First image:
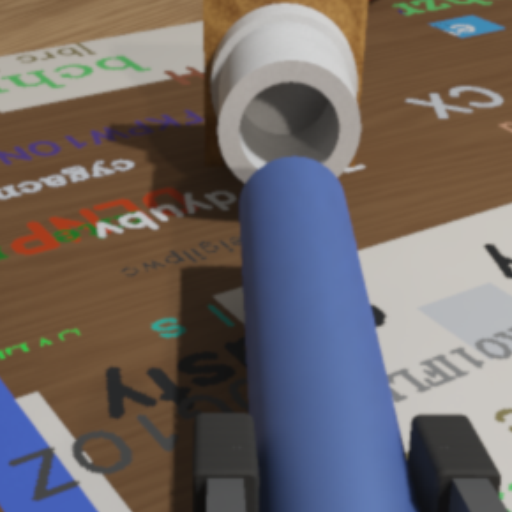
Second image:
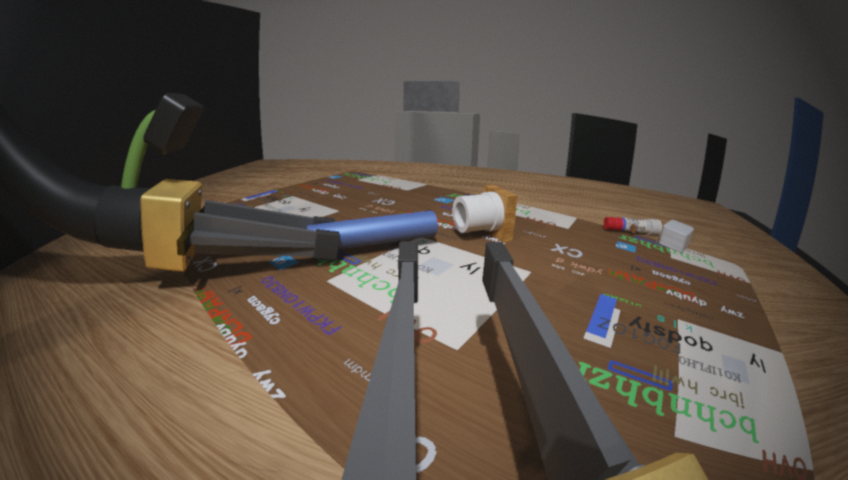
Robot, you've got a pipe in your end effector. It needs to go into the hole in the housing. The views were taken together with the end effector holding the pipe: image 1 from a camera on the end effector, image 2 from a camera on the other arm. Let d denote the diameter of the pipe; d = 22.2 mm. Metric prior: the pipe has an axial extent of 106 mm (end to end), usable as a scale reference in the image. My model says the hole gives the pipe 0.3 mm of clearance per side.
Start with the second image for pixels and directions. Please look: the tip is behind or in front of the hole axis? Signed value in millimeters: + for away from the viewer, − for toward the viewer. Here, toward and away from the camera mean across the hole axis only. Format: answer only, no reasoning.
+2.6
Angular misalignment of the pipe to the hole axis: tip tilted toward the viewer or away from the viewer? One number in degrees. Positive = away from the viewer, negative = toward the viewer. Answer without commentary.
+1
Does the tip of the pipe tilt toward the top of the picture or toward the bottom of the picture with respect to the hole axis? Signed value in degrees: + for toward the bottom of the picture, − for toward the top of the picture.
0
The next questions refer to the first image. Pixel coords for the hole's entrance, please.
[289, 131]
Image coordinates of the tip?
[291, 206]
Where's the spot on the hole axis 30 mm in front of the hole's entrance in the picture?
[296, 188]
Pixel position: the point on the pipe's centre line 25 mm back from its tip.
[300, 265]
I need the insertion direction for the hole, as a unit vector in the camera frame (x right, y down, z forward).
[-0.01, -0.60, 0.80]
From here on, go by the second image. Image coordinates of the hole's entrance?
[460, 214]
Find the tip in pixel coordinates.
[432, 223]
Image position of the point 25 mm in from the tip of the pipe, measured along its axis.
[405, 226]
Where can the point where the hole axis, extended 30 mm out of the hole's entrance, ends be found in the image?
[429, 217]
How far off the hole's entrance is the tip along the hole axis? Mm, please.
26.6 mm
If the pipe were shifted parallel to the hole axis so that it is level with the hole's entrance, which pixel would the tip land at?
[459, 220]
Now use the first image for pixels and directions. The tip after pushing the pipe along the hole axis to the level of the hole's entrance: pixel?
[286, 155]
